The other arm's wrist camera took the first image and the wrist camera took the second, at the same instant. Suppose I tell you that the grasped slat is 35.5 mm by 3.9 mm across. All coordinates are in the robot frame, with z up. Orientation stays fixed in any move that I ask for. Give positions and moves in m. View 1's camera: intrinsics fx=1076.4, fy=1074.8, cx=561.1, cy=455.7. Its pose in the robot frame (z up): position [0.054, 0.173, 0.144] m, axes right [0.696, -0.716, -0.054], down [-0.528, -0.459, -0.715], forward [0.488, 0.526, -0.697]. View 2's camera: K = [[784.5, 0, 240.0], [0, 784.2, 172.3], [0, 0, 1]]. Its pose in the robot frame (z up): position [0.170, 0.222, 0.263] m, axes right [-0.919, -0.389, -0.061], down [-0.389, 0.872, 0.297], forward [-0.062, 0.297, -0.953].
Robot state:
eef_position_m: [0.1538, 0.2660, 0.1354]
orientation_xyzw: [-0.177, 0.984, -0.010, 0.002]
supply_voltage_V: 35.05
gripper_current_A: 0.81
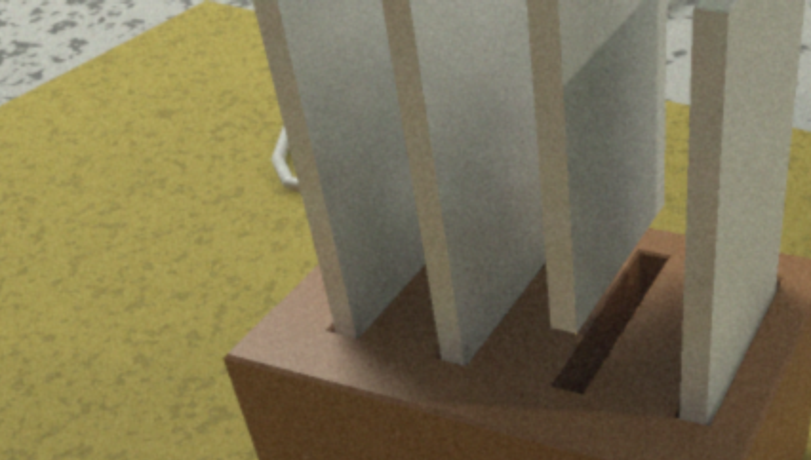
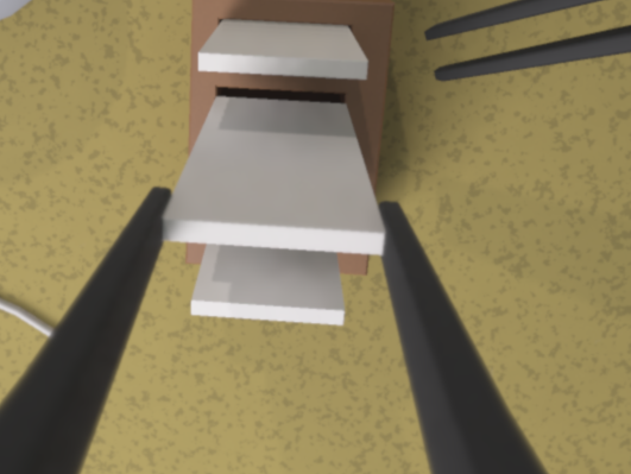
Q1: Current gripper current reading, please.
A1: 0.81 A
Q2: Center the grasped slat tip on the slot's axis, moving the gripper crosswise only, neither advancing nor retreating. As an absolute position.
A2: [0.1539, 0.2660, 0.1354]
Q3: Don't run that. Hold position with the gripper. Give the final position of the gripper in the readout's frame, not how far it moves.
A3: [0.1538, 0.2660, 0.1354]
